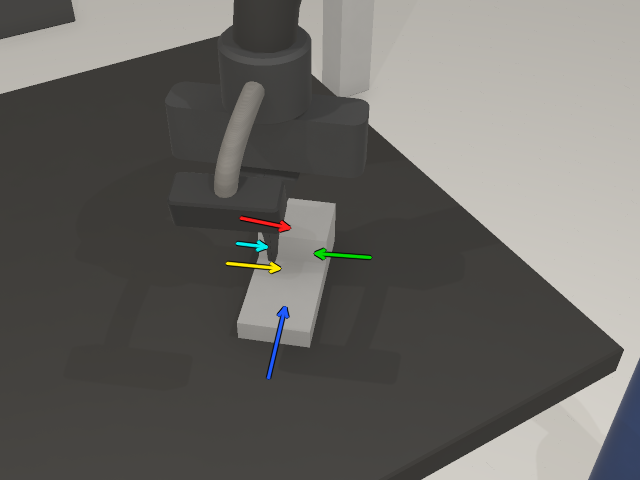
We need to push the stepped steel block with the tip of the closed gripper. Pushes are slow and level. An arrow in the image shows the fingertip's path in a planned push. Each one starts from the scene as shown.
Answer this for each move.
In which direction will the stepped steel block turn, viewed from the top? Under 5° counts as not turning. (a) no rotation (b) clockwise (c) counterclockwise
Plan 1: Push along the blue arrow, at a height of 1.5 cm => a
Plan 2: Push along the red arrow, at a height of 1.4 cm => b
